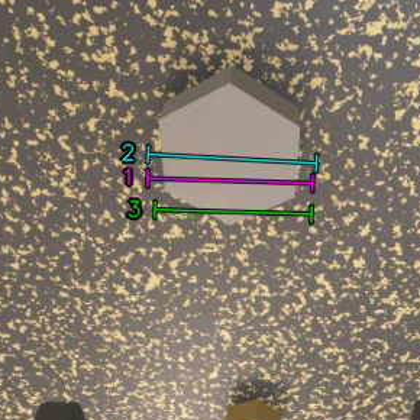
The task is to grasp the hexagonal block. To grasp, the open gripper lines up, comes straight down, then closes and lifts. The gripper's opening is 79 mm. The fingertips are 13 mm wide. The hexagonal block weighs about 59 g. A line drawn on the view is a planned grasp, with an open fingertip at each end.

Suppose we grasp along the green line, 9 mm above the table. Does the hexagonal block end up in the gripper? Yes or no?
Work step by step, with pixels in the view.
Open fingertips: (154, 209) and (311, 214)
Way in: clear.
The fingers overlap it by 11 mm from their tips.
They only catch its edge, so the first finger pushes it aside.
Answer: No
